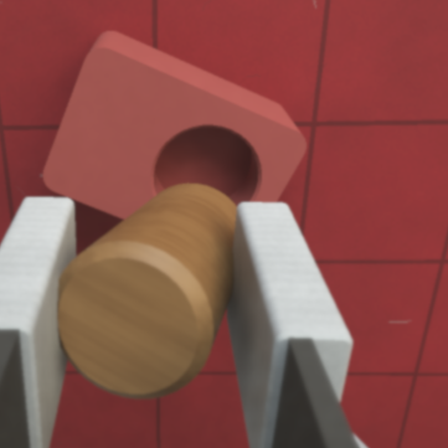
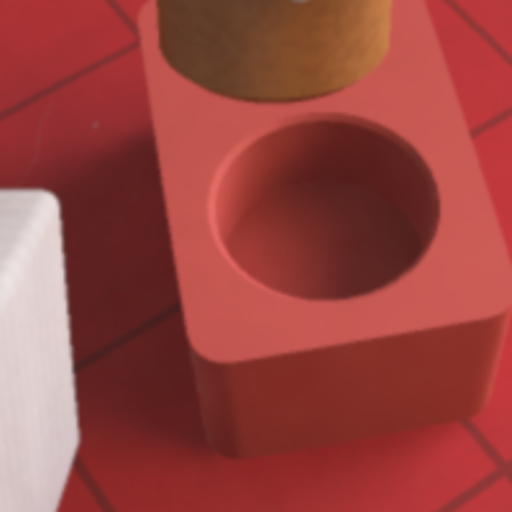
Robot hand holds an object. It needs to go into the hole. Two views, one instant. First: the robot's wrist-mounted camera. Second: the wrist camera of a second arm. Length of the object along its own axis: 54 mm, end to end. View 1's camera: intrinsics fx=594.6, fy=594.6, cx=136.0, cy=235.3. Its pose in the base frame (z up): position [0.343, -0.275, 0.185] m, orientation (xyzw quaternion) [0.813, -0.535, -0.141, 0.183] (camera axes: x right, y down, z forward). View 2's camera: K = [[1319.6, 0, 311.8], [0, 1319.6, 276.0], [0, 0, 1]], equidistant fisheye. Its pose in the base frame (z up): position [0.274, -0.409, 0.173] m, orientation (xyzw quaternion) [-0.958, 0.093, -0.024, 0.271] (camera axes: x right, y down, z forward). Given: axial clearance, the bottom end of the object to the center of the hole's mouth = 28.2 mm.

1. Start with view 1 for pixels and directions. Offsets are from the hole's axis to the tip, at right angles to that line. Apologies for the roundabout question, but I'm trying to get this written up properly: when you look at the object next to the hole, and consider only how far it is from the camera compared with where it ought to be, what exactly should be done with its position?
Move it closer to the camera
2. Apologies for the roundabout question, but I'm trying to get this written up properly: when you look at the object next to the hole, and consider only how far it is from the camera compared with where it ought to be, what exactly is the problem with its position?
It's too far from the camera
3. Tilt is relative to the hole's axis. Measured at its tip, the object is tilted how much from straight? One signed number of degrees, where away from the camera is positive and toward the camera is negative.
+13.6°
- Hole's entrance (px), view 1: [205, 178]
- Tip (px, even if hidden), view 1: [193, 236]
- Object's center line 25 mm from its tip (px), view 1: [169, 269]
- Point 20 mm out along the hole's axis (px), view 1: [211, 208]
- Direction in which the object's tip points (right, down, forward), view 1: [0.28, -0.26, 0.93]
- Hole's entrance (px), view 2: [324, 203]
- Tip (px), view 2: [274, 51]
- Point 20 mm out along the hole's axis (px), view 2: [324, 108]
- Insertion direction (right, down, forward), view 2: [0.00, 0.52, 0.85]
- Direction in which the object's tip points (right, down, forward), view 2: [-0.01, 0.76, 0.65]
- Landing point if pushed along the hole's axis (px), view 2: [280, 191]
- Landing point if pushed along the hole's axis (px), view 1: [188, 191]
